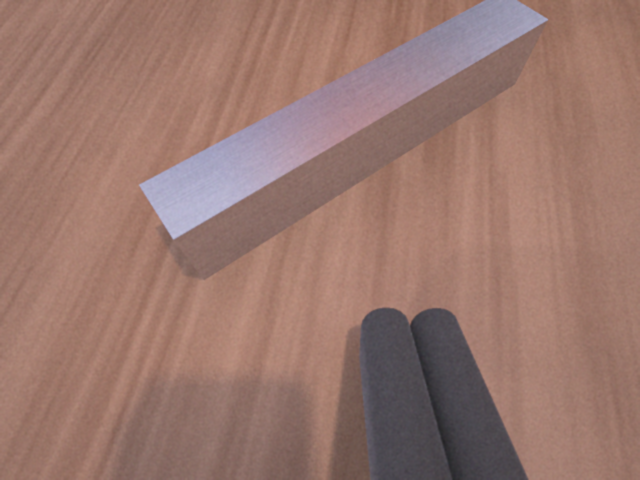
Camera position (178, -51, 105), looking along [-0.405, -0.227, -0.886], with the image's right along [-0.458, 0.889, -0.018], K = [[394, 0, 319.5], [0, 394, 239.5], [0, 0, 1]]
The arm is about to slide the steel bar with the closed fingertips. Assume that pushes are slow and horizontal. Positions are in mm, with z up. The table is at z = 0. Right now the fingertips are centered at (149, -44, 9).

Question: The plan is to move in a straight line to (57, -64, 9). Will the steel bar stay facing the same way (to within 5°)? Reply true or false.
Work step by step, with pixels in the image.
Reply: The push goes from (406, 338) to (448, 78).
In the image, it goes mostly up.
The center of mass is at (364, 124). Projected to the push's height, it's at (363, 133).
The push's line passes right of the center of mass.
Pushing up, right of the center of mass, turns it counterclockwise.
Answer: false
